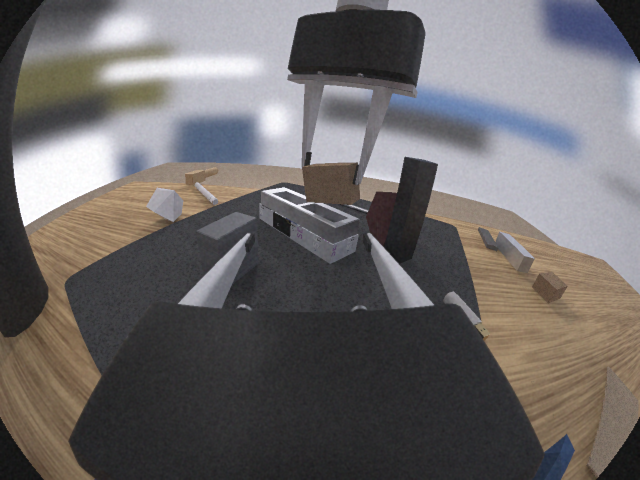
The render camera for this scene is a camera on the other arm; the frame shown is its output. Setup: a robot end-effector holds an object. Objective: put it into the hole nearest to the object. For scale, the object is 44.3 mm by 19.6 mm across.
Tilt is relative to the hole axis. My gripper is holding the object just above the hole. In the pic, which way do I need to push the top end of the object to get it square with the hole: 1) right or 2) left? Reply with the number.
1
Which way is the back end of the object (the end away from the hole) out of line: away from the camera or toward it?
Away from the camera
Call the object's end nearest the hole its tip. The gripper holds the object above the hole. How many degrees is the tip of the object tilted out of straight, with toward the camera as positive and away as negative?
+2°
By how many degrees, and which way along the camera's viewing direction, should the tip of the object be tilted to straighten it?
2° away from the camera
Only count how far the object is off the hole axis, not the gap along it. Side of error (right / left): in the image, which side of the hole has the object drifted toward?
Right
